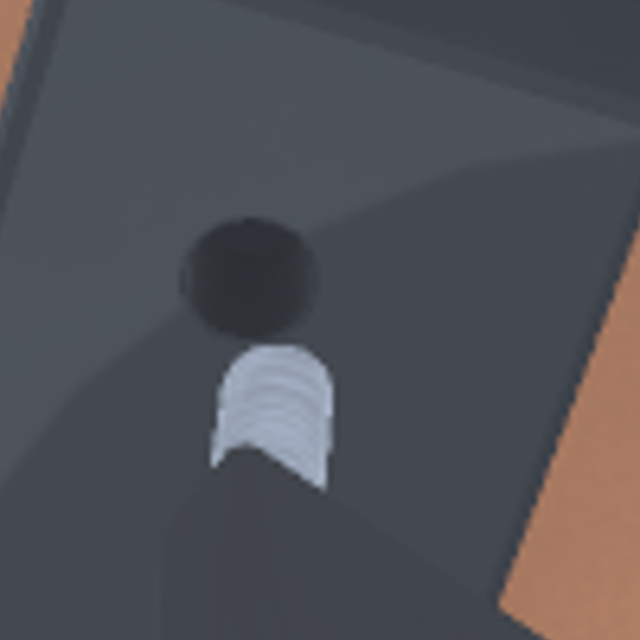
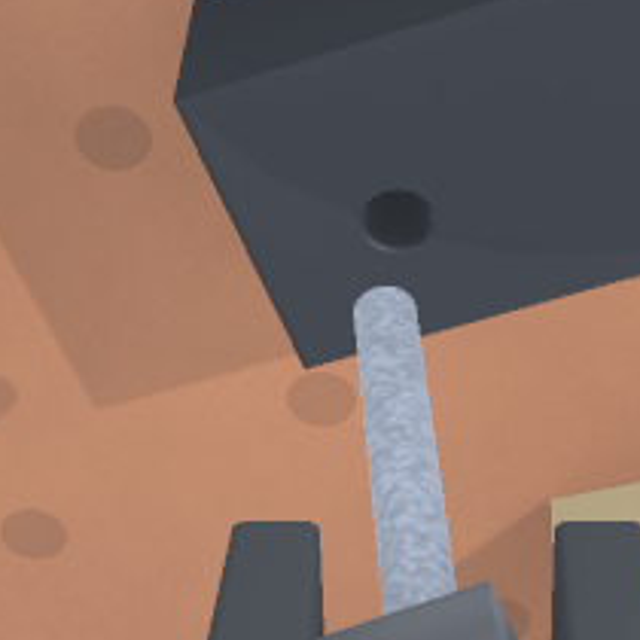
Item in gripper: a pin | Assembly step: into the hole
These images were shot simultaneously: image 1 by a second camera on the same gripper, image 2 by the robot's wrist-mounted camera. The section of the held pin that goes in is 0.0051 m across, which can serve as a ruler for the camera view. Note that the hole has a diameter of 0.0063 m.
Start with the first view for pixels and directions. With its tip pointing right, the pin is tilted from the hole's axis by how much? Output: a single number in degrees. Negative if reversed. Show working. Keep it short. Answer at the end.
Tip at (277, 394)
10 mm back along its center line: (265, 495)
If it were straight, that would be at (276, 480)
The difference has a component of 11.4 px left
At about 22.78 px/mm, that's 11.4 / 22.78 = 0.5 mm
Its tail end leans asin(0.5 / 10) = 3° that way, so its tip points right
Answer: +3
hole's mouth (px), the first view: (249, 281)
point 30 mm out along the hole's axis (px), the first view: (242, 530)
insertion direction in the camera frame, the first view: [0.02, -0.44, 0.90]
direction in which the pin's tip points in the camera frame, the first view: [0.07, -0.51, 0.86]
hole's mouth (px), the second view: (398, 221)
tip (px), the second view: (385, 311)
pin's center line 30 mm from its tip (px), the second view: (416, 570)
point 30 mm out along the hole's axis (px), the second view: (393, 445)
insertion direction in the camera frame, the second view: [0.01, -0.54, 0.84]
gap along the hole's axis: 14.7 mm
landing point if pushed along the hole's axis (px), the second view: (387, 210)
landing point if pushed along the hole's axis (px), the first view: (278, 281)
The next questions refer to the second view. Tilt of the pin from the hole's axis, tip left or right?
left
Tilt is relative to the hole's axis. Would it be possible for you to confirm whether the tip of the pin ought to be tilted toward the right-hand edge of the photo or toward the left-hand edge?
It ought to be tilted toward the right-hand edge.
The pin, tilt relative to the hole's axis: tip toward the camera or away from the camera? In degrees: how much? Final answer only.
0°
